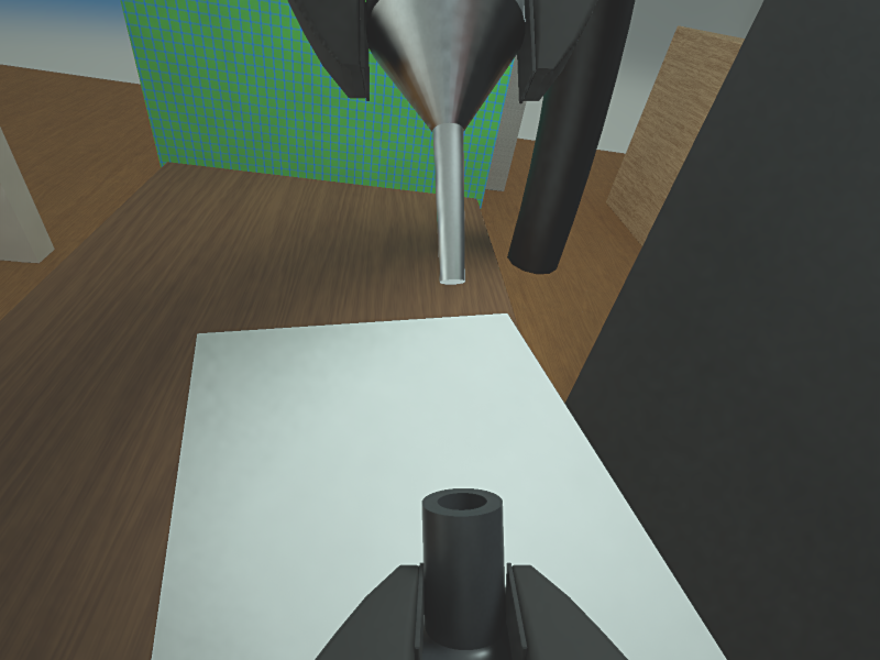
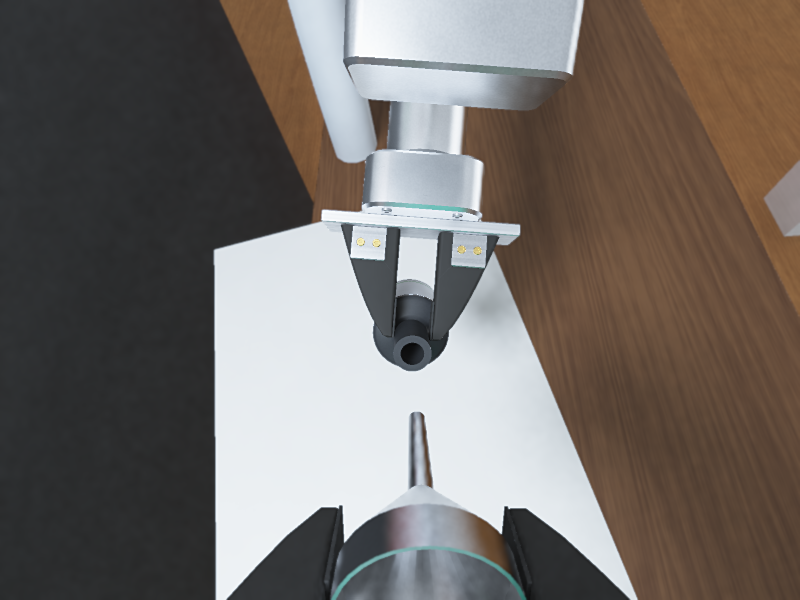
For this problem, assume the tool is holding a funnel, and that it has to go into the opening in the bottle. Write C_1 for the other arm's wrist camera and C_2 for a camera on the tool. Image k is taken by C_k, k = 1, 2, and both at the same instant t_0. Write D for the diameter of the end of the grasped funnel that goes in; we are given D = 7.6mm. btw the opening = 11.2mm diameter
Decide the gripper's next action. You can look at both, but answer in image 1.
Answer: Tilt the funnel's rear end 3.3° to the near side, pivoting on its tip. Move the funnel 5.5 mm to the near side. Then slide it straight in.
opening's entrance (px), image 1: (462, 501)
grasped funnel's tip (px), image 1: (452, 281)
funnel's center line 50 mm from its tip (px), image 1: (446, 82)
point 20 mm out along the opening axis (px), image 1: (459, 412)
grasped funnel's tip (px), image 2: (416, 418)
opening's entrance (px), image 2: (412, 353)
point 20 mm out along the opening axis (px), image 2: (413, 370)
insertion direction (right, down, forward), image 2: [0.00, -0.25, 0.97]
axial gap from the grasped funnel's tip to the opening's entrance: 50.3 mm
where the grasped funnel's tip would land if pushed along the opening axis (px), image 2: (413, 364)
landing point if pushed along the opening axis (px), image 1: (457, 493)
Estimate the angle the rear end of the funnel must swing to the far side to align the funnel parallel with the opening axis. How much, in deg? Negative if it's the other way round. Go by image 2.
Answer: -3.2
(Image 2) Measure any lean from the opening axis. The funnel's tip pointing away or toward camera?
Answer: toward
